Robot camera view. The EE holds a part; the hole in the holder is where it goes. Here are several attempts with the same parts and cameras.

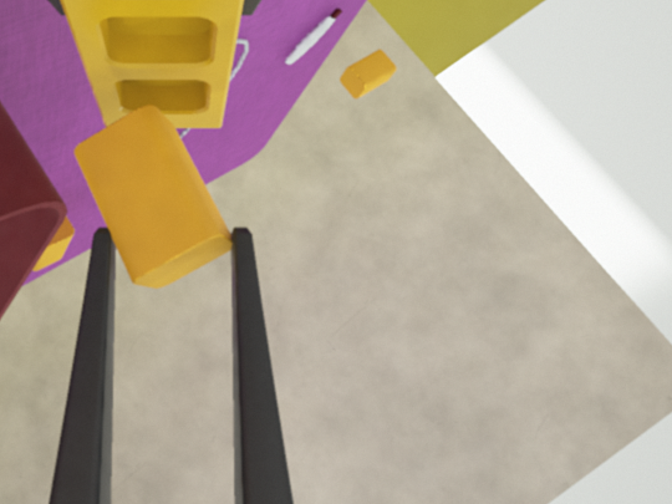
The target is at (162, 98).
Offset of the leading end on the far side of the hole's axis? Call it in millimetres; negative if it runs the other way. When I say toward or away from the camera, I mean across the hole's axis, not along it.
-5.3
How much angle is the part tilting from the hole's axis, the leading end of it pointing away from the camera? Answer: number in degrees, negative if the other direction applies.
8
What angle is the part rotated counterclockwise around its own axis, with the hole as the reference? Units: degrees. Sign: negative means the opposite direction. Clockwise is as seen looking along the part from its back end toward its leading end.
16
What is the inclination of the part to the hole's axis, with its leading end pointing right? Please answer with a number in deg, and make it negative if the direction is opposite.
-25
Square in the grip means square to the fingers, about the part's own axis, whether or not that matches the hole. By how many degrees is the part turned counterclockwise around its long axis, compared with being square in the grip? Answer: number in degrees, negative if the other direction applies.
17
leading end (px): (125, 138)

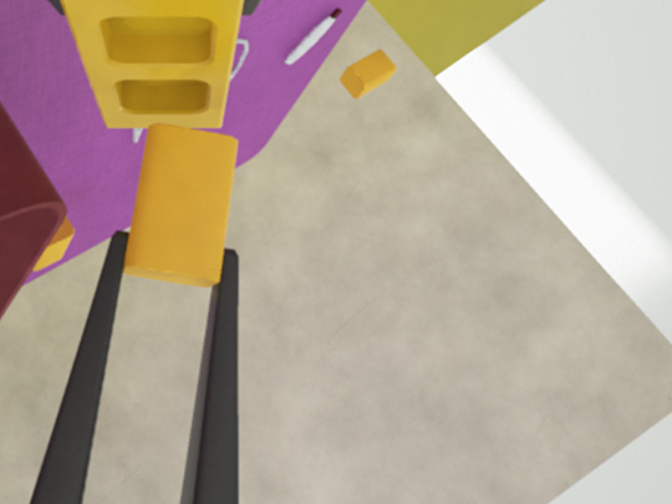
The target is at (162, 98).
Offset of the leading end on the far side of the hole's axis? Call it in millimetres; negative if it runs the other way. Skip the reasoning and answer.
0.6
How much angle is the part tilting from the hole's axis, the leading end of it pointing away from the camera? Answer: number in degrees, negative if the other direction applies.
0
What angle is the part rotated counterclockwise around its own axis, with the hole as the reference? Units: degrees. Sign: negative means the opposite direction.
-5
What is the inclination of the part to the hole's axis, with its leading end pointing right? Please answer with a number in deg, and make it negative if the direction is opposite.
9
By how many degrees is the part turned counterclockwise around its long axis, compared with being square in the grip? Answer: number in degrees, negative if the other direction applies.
0
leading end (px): (190, 142)

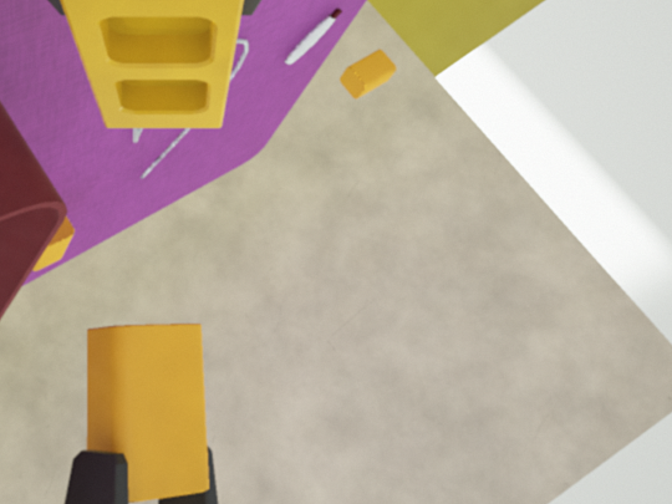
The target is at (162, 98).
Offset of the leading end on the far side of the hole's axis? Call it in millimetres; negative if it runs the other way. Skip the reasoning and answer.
0.3
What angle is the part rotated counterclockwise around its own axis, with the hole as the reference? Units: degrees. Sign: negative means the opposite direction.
-27
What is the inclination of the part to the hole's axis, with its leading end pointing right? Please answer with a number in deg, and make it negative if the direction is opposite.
-2
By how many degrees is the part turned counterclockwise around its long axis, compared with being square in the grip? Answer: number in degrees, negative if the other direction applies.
28
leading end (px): (143, 326)

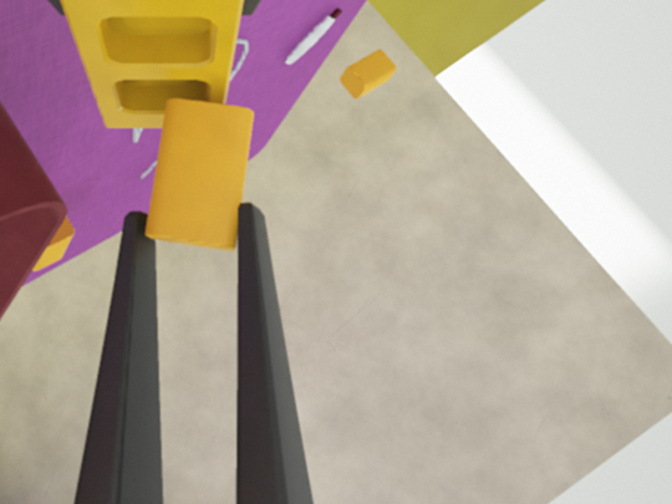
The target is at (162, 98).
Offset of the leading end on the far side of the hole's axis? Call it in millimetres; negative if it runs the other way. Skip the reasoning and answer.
3.9
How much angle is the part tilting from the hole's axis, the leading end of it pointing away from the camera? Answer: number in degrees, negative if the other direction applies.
-6
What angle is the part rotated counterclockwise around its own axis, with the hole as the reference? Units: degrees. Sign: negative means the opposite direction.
3
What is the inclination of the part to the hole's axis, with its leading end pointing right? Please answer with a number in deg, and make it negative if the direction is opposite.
9
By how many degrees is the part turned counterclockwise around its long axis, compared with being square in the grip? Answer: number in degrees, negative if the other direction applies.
-18
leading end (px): (210, 113)

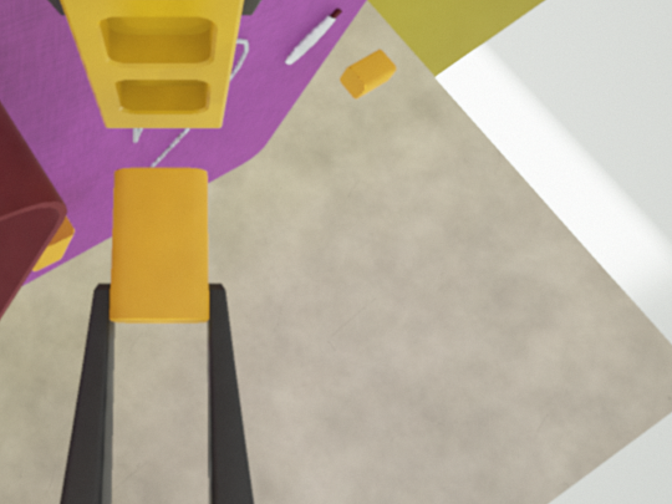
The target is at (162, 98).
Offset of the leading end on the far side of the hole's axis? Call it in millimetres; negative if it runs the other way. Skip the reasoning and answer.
0.0
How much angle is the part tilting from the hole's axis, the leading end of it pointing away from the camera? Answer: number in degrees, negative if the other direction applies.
0
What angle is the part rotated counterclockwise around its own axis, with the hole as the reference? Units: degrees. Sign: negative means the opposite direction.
0
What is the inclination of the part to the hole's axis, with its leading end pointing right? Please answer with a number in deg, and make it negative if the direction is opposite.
0
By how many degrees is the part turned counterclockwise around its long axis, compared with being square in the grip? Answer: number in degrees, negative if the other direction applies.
0
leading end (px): (161, 179)

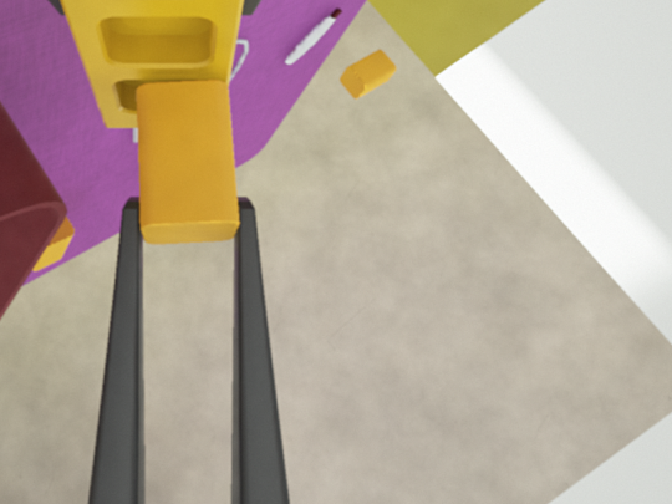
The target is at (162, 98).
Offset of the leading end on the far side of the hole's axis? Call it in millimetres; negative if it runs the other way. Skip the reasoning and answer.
-3.7
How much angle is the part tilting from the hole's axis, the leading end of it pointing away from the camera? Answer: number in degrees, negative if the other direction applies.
2
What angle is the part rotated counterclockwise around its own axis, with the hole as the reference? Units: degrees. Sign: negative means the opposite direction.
0
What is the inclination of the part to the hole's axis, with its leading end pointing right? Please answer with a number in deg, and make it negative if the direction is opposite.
-3
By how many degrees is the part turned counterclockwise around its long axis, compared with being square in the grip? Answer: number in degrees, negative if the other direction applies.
0
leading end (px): (182, 99)

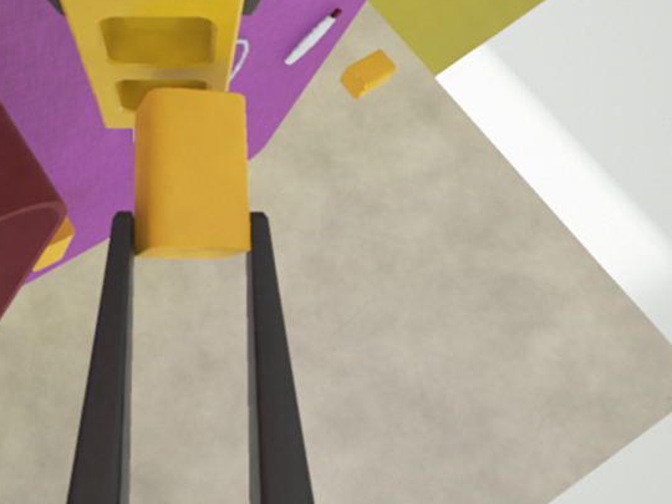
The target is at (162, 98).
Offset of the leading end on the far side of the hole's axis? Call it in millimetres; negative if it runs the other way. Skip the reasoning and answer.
-14.2
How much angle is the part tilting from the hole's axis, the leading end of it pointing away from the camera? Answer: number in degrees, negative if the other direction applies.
-2
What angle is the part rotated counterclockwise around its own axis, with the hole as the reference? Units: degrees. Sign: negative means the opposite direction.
-15
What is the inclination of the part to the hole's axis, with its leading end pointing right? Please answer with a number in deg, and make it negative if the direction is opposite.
-1
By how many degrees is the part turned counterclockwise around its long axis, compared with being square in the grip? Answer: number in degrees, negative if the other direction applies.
-15
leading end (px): (187, 105)

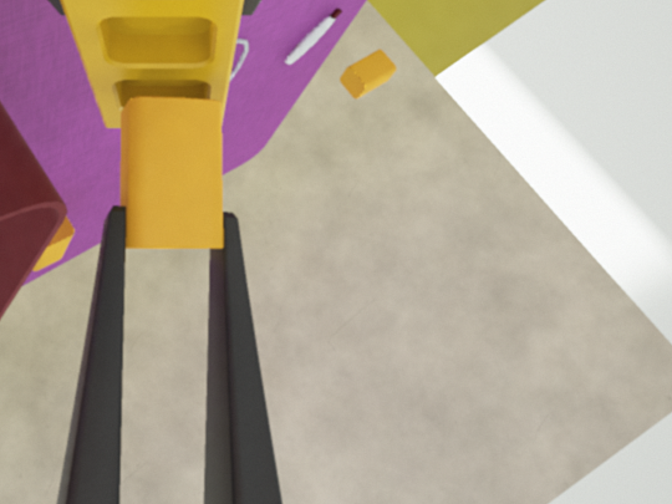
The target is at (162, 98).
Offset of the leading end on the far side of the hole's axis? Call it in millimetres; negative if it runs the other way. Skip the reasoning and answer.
-5.8
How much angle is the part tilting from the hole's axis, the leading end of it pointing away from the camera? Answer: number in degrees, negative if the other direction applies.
-8
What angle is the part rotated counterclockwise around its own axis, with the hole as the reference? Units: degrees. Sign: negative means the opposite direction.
-13
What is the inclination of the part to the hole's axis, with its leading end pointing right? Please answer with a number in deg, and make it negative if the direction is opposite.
0
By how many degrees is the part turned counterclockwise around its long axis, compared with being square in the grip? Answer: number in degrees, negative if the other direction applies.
0
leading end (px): (169, 107)
